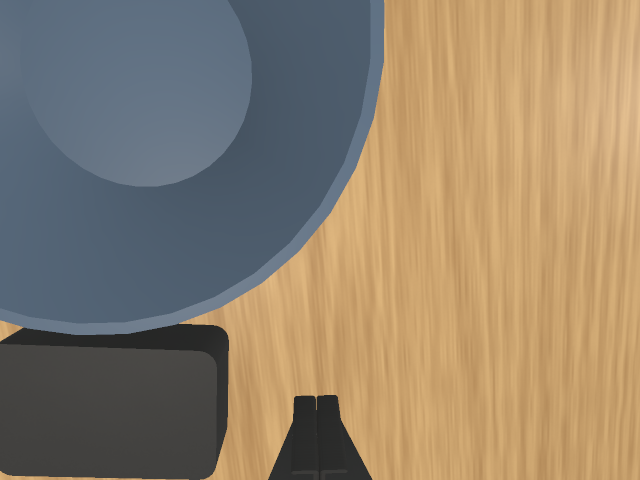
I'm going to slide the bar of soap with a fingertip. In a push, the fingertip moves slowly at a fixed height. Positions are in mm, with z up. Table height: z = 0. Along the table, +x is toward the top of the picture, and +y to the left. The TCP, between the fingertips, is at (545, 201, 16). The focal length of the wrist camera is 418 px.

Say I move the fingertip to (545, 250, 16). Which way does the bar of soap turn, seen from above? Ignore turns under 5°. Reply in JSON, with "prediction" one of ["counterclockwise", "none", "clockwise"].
{"prediction": "none"}
